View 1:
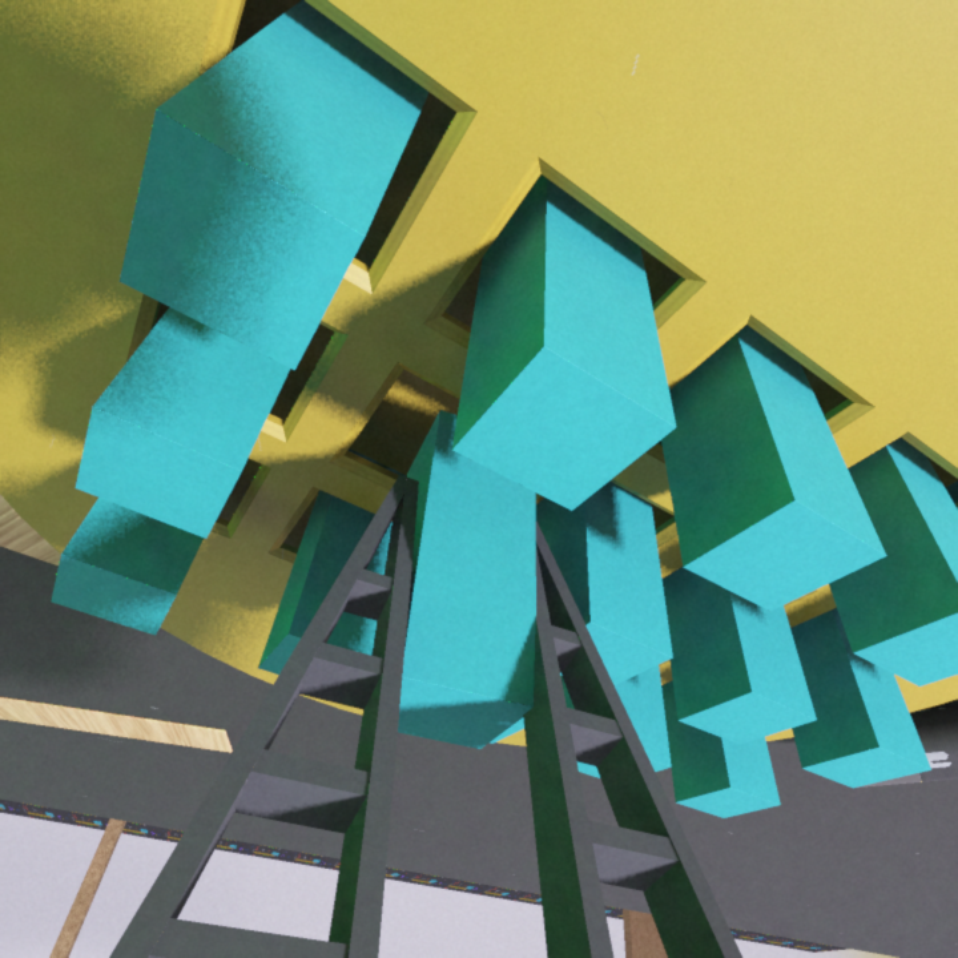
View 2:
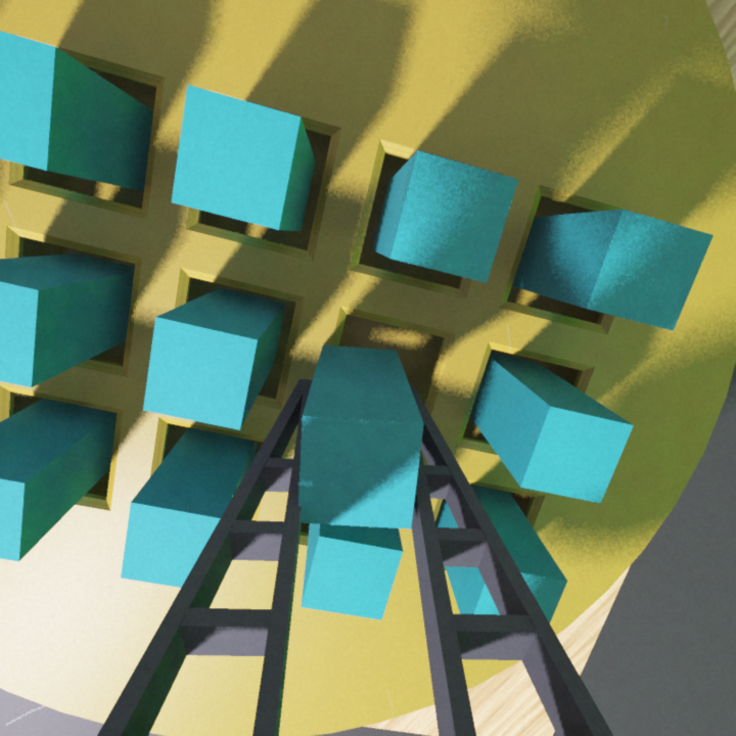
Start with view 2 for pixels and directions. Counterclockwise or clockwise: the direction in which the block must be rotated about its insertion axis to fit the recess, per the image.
clockwise
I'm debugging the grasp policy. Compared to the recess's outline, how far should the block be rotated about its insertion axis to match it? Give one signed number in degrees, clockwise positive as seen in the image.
9°
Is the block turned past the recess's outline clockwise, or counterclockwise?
counterclockwise
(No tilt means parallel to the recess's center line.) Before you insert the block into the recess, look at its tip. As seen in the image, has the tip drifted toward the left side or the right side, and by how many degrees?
The right side, 2 degrees
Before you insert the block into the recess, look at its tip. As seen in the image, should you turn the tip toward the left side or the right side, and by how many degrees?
The left side, 2 degrees
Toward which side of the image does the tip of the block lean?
Right
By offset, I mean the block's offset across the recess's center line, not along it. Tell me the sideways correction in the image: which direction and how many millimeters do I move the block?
Right, 5.9 mm
